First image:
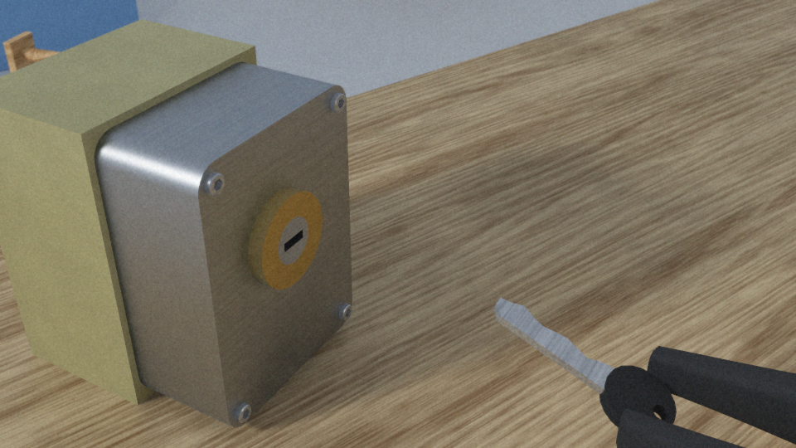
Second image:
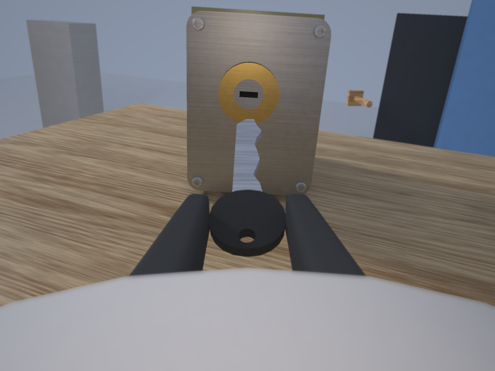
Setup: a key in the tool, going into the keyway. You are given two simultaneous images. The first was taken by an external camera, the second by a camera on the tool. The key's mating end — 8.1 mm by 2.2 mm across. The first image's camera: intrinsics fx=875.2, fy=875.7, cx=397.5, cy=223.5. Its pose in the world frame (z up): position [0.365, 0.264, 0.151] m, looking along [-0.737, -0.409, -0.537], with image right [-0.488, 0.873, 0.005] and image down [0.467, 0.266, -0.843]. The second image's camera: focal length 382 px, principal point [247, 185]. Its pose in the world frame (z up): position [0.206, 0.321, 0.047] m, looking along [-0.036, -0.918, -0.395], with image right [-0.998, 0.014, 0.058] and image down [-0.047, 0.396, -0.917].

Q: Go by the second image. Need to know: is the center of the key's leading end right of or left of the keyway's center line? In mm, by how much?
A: Right, 0.2 mm

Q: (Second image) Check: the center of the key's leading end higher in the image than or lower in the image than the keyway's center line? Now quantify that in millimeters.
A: Higher, 2.3 mm

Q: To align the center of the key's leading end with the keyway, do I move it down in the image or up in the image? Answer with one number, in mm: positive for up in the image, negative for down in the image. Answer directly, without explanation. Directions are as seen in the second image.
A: -2.3

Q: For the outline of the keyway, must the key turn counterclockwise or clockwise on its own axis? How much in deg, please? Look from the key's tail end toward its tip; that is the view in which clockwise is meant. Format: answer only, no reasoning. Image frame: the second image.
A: Clockwise, 3 deg

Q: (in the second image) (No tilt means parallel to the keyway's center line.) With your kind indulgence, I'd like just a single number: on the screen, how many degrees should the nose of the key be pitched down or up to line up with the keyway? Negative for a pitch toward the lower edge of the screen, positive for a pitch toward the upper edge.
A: -22°

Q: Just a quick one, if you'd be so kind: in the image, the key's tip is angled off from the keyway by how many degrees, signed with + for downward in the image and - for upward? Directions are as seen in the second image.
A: -22°

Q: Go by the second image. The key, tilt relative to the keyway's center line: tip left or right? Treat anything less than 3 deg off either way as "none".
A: none
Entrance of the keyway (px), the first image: [293, 240]
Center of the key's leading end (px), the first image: [496, 302]
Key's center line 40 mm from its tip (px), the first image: [634, 399]
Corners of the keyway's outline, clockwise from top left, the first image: [283, 244], [302, 229], [302, 237], [284, 252]
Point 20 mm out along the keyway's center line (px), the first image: [353, 261]
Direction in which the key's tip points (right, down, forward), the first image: [-0.80, -0.56, 0.19]
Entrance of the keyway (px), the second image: [248, 94]
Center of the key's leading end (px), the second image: [249, 121]
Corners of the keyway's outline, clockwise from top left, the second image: [239, 91], [258, 92], [257, 98], [239, 97]
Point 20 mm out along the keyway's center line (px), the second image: [248, 102]
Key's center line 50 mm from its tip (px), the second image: [246, 252]
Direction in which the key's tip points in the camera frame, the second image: [0.02, -0.71, 0.71]
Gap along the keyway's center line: 62.2 mm
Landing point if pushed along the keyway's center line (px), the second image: [249, 89]
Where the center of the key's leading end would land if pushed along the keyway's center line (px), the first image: [293, 233]
